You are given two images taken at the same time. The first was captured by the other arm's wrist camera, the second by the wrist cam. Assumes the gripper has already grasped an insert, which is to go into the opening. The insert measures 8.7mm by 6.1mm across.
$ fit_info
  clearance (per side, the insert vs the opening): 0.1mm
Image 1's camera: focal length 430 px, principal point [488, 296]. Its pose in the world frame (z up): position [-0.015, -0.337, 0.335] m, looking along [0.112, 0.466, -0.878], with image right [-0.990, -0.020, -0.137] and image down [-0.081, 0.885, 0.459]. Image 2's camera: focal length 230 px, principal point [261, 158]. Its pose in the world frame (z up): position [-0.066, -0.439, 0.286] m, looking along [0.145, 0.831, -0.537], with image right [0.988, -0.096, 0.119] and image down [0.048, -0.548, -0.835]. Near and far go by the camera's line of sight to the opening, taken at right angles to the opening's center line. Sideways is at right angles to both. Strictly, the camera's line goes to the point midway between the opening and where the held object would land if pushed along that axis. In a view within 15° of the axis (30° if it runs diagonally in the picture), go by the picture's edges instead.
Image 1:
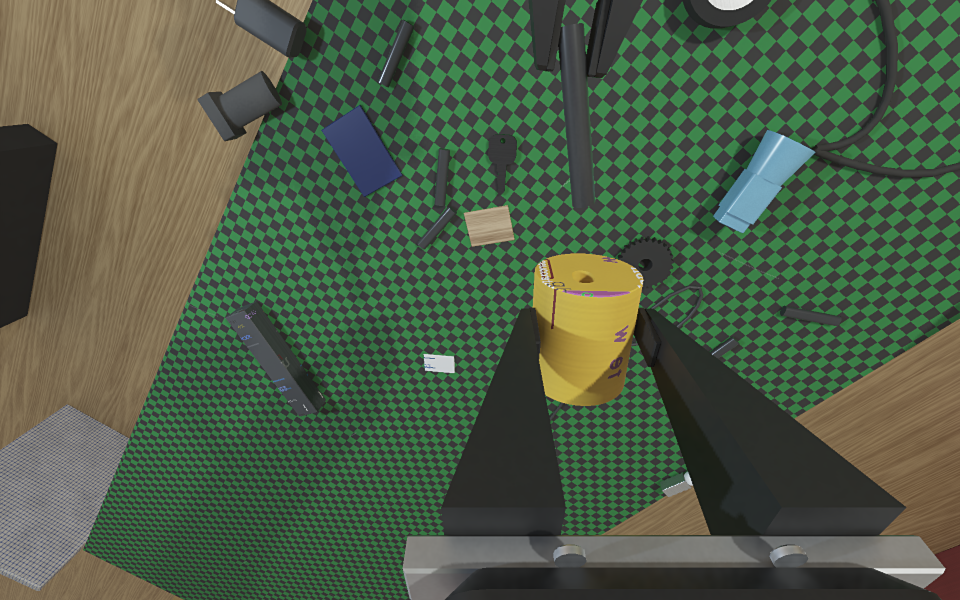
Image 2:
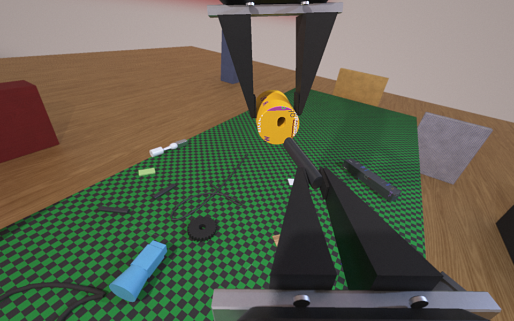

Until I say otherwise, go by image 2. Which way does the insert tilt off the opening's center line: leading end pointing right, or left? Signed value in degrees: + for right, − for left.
-9
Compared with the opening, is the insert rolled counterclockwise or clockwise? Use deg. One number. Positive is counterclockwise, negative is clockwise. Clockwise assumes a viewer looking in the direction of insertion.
-17
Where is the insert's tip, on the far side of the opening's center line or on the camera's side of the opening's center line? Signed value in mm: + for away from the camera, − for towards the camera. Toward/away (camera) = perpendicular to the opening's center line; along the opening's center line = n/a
5.7
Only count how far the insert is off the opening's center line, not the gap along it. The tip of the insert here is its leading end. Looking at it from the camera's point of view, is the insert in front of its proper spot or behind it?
behind
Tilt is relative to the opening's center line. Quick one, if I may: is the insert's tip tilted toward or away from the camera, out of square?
Toward
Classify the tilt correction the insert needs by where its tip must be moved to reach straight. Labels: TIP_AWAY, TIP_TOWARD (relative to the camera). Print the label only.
TIP_AWAY
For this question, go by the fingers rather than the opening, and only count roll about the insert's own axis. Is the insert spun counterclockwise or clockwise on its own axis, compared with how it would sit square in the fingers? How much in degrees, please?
Clockwise, 17°
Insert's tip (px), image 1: [583, 203]
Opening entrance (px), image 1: [583, 276]
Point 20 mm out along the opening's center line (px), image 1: [591, 209]
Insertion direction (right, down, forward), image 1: [0.00, 0.89, 0.45]
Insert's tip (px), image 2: [287, 142]
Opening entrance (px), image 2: [281, 122]
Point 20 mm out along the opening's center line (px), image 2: [286, 135]
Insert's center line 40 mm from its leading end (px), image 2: [315, 179]
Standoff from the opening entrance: 20.1 mm
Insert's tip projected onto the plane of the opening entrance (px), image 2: [282, 129]
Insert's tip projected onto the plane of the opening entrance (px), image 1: [576, 268]
